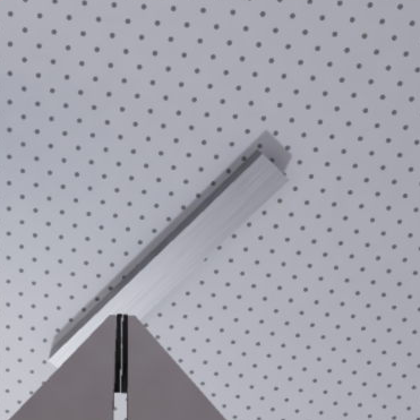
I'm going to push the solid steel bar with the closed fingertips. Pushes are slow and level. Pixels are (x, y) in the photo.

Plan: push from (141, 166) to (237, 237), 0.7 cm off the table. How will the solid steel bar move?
It slides, and turns clockwise by about 20° (seen from above).
